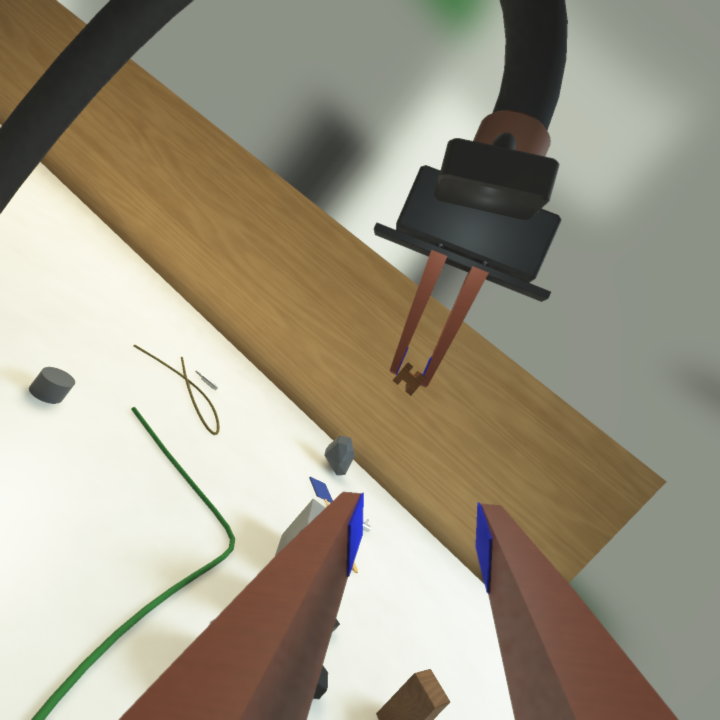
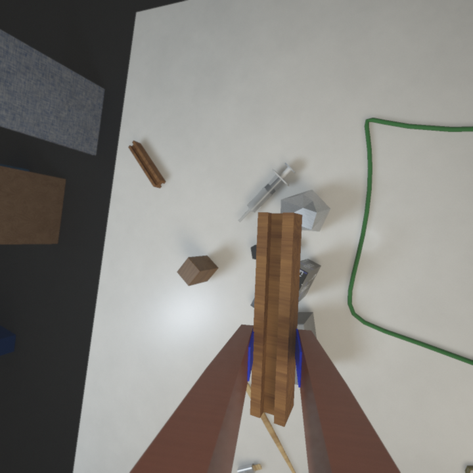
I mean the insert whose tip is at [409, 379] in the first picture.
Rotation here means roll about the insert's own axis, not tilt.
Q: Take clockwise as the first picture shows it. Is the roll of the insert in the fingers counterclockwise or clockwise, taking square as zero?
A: Clockwise
